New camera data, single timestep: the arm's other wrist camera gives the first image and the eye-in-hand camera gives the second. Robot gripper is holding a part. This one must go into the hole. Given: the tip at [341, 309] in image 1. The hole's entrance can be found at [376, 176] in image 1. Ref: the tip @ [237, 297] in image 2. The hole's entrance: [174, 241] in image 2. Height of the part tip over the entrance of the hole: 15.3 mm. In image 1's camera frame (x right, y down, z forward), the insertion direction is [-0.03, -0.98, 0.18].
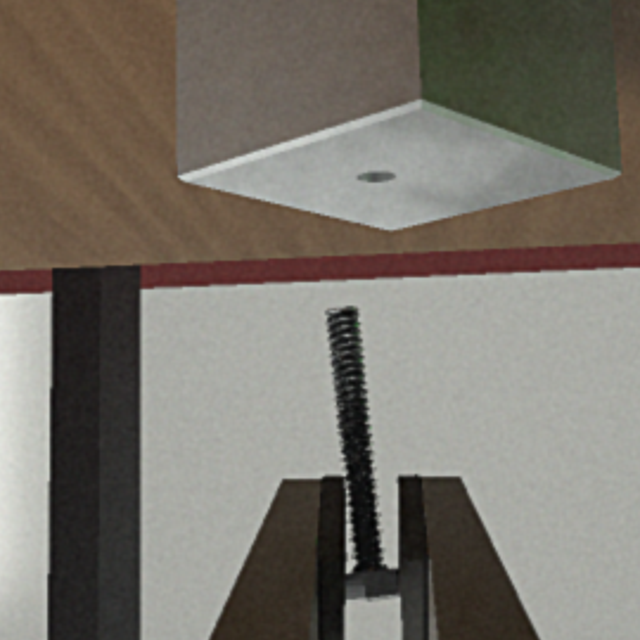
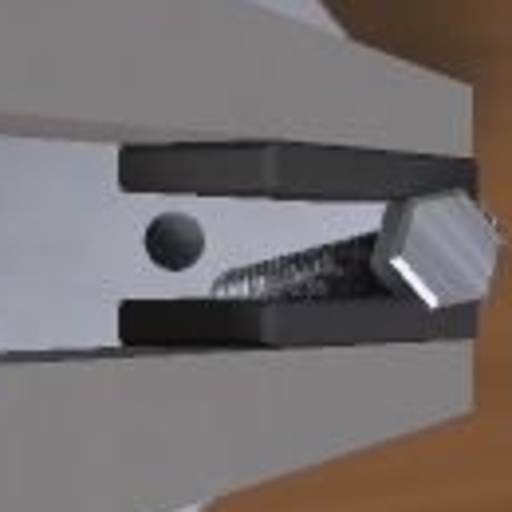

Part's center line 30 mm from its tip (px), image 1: [371, 587]
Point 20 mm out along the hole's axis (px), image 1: [382, 352]
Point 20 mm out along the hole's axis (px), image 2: [284, 231]
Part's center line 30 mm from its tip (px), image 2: [441, 249]
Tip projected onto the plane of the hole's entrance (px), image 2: [157, 299]
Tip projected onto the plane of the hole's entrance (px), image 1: [338, 174]
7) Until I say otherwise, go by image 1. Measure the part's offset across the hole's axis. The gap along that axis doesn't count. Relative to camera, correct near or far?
Far
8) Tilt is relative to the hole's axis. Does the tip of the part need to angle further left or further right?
Further right
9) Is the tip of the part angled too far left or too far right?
Too far left
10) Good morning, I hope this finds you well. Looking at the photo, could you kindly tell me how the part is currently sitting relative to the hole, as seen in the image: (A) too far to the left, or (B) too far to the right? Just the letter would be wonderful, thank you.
A
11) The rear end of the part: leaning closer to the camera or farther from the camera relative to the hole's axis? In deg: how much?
0 degrees
